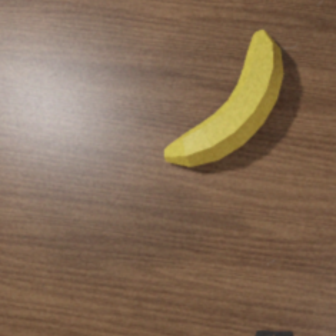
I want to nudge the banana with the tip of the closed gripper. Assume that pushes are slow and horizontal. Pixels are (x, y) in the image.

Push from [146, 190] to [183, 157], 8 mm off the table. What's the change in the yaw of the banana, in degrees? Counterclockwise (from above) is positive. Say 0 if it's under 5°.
0
